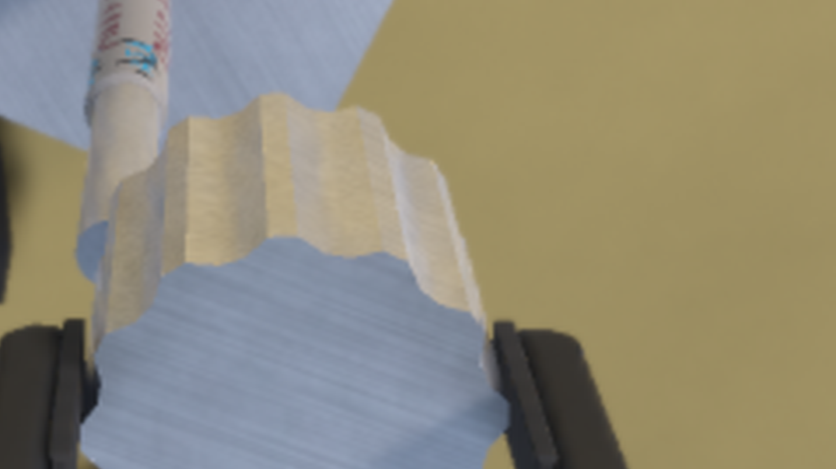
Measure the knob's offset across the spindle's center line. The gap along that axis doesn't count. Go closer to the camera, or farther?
Farther.
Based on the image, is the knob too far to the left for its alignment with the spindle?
No
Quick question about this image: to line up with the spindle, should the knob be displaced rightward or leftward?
It should be displaced leftward.
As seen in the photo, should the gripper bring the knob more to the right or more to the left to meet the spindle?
It should bring it more to the left.
